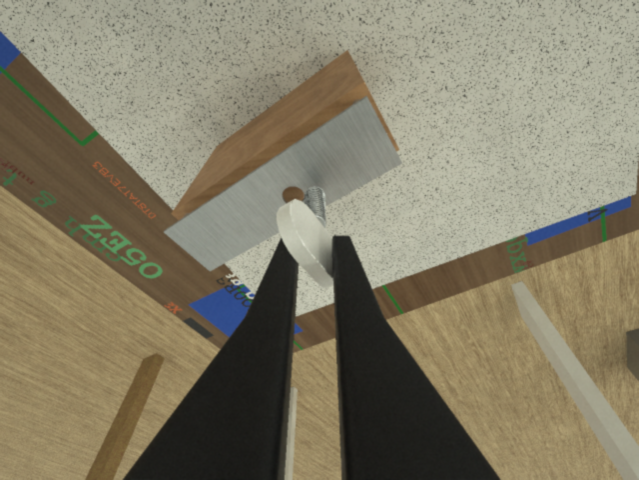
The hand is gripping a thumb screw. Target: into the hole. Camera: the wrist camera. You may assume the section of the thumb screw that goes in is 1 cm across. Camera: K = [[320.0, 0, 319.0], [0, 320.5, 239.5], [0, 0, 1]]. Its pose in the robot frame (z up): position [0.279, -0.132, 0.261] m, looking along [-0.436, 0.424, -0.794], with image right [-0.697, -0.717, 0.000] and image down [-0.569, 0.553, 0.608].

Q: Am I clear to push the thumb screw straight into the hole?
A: Not yet. Shift the thumb screw 10 mm left and 6 mm away from the camera. Then guide it straight in.
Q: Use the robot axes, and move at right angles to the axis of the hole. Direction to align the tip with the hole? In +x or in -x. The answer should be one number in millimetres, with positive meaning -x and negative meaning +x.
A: -4
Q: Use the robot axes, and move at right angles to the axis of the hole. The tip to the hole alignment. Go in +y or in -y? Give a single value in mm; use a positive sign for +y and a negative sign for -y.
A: 11
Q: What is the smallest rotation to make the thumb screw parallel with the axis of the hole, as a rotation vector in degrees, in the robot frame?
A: [0, 0, 0]
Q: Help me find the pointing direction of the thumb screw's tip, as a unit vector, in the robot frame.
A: [0.00, 0.00, -1.00]
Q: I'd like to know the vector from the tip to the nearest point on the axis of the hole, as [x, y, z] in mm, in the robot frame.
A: [4.3, 10.9, 0.0]
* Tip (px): (314, 195)
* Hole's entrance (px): (293, 196)
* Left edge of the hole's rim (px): (282, 195)
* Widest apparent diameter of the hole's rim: 22 px
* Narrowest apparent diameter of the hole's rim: 19 px
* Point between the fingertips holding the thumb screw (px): (315, 242)
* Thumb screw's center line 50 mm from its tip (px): (313, 267)
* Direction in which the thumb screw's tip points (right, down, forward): [0.00, -0.61, 0.79]
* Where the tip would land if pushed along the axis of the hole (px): (315, 188)
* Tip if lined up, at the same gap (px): (292, 203)
